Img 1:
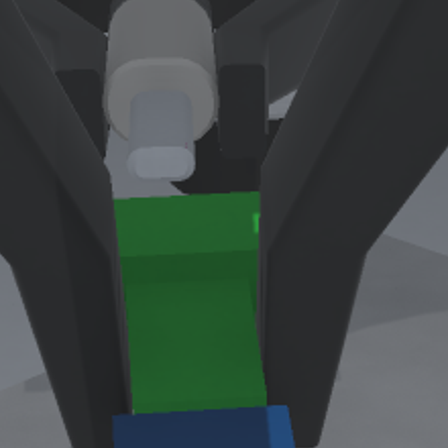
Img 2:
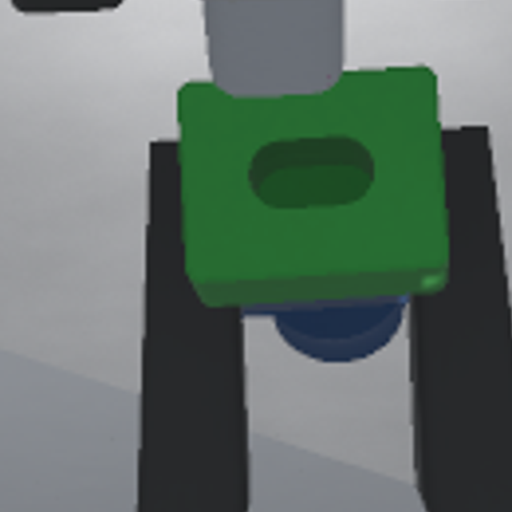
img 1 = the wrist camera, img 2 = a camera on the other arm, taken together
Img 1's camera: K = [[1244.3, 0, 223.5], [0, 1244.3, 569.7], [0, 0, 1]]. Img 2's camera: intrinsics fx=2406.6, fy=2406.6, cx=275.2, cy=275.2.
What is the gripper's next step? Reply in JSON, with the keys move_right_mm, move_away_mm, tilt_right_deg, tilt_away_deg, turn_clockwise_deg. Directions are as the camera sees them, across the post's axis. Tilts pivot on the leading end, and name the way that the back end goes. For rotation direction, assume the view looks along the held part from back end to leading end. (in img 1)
{"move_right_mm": -1.8, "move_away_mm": -1.0, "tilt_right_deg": -3, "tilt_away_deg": -9, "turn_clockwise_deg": 0}

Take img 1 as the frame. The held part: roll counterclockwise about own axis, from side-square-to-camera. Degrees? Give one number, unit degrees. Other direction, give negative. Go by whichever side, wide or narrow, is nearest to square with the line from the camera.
-3.7

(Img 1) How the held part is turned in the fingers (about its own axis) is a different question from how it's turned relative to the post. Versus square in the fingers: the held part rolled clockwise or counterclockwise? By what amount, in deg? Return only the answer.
Clockwise, 0.7°
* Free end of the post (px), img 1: (161, 167)
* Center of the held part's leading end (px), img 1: (180, 251)
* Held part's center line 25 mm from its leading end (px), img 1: (200, 432)
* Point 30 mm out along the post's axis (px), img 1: (161, 306)
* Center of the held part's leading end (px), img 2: (311, 172)
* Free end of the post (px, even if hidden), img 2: (276, 69)
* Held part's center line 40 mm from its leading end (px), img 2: (334, 286)
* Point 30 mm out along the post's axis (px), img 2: (285, 261)
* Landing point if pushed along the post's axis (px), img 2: (309, 50)
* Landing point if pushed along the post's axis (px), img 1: (178, 176)
